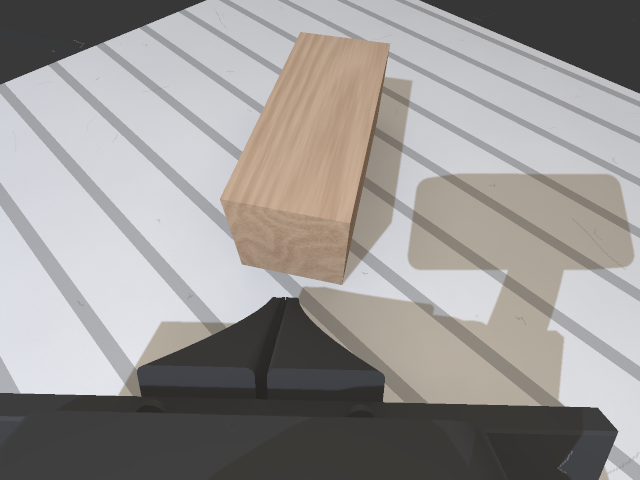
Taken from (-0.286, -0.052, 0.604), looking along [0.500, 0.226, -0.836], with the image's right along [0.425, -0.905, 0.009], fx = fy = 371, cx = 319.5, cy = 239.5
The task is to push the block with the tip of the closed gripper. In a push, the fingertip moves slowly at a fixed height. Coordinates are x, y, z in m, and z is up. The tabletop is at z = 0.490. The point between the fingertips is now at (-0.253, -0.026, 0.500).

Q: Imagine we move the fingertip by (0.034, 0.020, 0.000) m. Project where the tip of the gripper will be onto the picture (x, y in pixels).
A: (282, 211)

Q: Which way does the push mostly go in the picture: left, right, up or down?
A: up

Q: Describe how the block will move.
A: It slides, and turns clockwise by about 5° (seen from above).

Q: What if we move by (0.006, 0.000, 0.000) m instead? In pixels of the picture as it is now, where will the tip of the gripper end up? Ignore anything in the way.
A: (294, 302)
